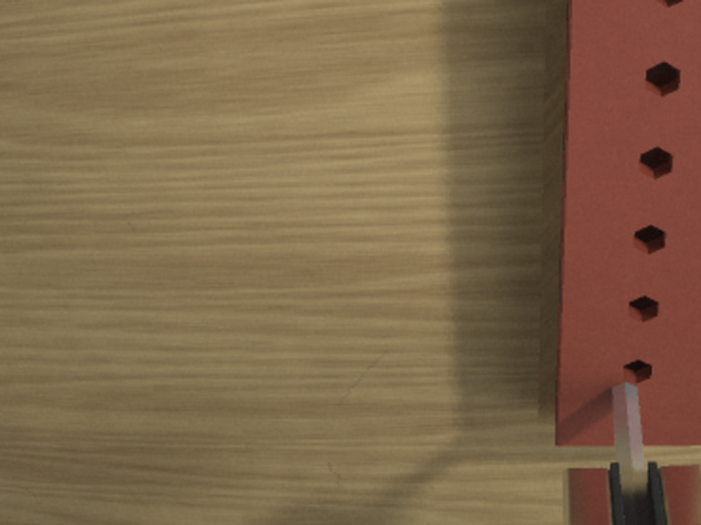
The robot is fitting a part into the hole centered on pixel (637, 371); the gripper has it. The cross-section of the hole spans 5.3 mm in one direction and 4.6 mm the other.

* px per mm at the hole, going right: 6.2
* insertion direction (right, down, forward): [0.00, -0.49, 0.87]
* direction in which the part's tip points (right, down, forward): [0.00, -0.49, 0.87]
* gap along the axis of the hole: 0.1 mm
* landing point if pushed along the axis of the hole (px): (624, 390)
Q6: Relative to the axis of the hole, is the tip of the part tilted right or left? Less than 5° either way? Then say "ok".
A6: ok
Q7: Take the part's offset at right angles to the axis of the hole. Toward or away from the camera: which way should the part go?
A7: Toward the camera
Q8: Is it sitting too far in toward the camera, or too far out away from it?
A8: Too far out away from it
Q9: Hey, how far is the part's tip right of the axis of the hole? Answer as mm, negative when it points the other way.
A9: -2.4
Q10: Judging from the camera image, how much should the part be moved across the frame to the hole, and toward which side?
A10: 2.4 mm toward the right
